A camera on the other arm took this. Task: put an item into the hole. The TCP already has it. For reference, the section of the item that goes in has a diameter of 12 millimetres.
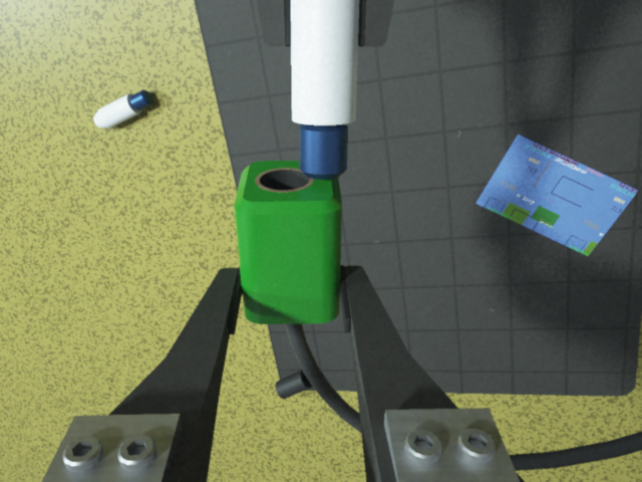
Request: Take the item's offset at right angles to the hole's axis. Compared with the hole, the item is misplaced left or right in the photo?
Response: Right
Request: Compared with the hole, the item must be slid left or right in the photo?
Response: Left
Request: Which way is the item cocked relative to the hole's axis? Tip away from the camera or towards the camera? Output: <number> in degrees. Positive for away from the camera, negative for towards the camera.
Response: -8.9
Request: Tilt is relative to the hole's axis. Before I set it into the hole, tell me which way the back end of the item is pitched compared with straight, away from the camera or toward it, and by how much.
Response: Away from the camera by 8.9°
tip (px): x=323, y=175
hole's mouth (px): x=284, y=179
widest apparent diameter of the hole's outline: 50 px
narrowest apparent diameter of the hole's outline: 21 px
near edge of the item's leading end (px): x=323, y=179
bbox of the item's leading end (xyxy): [306, 171, 339, 179]
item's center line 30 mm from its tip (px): x=324, y=50
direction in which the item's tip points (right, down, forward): [0.00, 0.93, 0.37]
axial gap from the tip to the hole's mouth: 0.8 mm
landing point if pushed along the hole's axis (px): x=323, y=178
